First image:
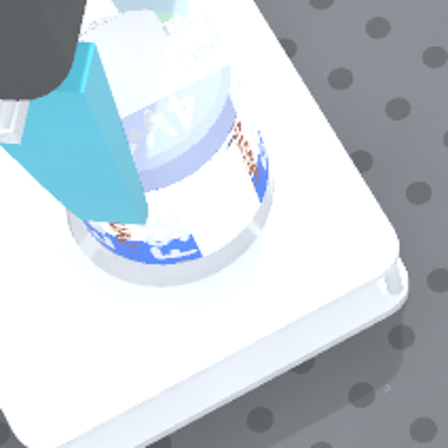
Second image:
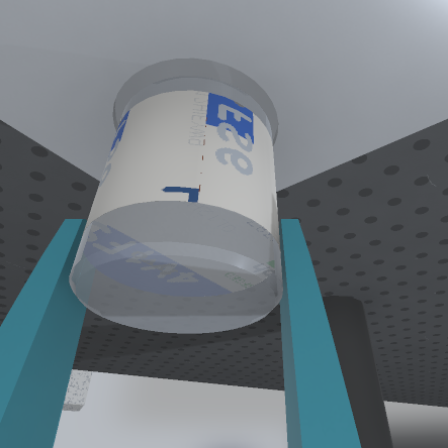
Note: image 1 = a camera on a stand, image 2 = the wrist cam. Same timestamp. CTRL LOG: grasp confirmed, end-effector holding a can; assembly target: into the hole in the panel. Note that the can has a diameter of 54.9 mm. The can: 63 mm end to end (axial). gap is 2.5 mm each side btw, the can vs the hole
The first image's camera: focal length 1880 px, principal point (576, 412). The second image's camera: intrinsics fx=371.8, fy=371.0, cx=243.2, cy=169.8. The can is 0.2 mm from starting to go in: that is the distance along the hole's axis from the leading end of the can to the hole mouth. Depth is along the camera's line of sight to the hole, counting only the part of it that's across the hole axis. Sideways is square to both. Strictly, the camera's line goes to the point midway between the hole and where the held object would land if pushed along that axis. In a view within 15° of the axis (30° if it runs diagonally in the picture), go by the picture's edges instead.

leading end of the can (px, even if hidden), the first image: (178, 191)
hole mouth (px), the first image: (169, 191)
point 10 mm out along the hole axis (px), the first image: (161, 174)
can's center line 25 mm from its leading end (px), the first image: (157, 148)
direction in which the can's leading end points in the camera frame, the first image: [0.03, 0.36, 0.93]
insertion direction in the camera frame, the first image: [0.03, 0.36, 0.93]
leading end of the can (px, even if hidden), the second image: (197, 135)
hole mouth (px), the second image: (196, 129)
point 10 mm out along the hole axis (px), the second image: (194, 149)
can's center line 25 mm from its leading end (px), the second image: (191, 187)
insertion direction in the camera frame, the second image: [0.00, -0.75, 0.66]
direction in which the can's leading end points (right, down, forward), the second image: [0.00, -0.75, 0.66]
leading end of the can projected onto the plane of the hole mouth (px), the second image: (197, 134)
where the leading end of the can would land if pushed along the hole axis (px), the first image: (178, 192)
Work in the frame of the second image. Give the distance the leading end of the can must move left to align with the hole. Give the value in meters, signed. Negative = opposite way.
0.0005
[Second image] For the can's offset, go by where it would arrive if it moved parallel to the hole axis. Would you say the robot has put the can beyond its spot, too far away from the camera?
Yes
